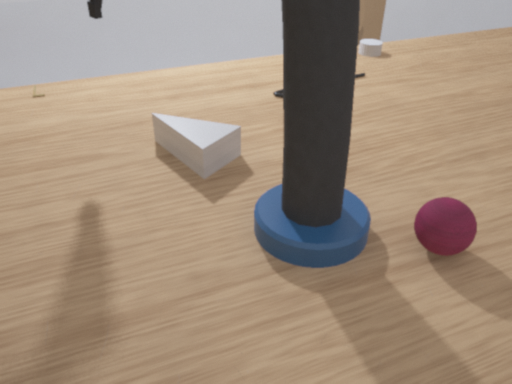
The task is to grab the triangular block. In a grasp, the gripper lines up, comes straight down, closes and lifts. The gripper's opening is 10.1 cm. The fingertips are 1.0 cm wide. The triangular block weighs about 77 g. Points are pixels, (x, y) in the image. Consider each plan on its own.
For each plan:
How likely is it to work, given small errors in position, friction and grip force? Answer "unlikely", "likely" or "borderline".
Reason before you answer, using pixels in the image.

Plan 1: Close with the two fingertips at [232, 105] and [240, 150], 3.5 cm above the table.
Way in: clear.
Between the pads: nothing. They close 0.3 cm short of it.
Answer: unlikely

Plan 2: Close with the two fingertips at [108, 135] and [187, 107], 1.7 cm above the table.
Way in: clear.
Between the pads: nothing. They close 1.0 cm to the side of it.
Answer: unlikely

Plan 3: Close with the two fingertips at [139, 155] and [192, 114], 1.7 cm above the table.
Way in: clear.
The fingers overlap it by 1.5 cm from their tips.
Width at the pads: 1.7 cm
Once gripped, the pads press on it about 15° from head-on.
Weight: about 77 g
Center of mass: [198, 143], 3.8 cm horizontally from the middle of where it's gripped
The pads can hold that.
Answer: likely

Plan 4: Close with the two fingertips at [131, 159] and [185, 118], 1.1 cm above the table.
Way in: clear.
The fingers overlap it by 2.0 cm from their tips.
Width at the pads: 1.2 cm
Once gripped, the pads press on it about 15° from head-on.
Weight: about 77 g
Center of mass: [198, 143], 4.6 cm horizontally from the middle of where it's gripped
The pads can hold that.
Answer: likely

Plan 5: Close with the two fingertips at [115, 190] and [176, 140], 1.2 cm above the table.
Way in: a finger hits the triangular block at [180, 123].
Answer: unlikely
